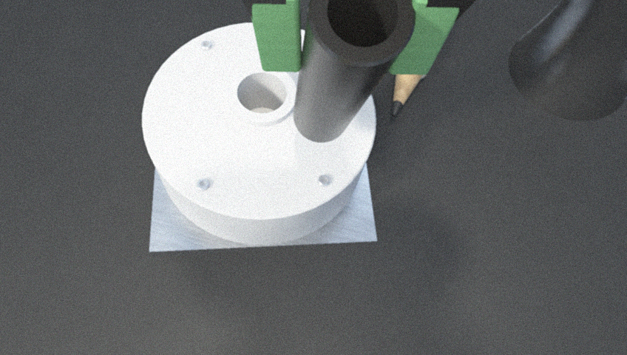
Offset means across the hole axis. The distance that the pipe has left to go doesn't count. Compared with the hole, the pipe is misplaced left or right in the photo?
Right
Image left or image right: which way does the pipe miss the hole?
Image right
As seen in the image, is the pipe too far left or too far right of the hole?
Too far right
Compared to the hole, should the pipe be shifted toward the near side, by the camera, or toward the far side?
Toward the far side, 21.7 mm.
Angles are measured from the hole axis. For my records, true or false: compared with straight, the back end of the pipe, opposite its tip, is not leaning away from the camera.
True
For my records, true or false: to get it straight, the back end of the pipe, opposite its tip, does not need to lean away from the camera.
False
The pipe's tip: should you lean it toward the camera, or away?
toward
